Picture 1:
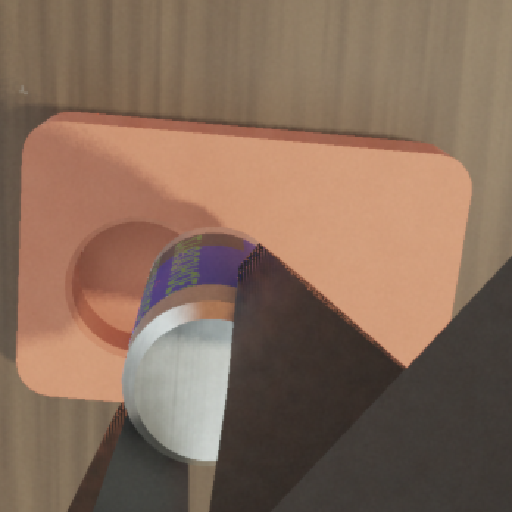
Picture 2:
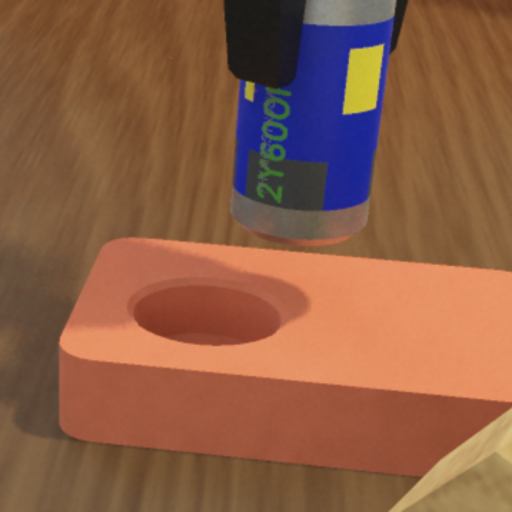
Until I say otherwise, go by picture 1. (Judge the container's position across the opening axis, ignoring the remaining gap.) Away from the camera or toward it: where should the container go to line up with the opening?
Away from it

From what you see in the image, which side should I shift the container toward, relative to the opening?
The left

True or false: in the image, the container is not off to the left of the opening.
True

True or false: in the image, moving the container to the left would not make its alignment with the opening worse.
True
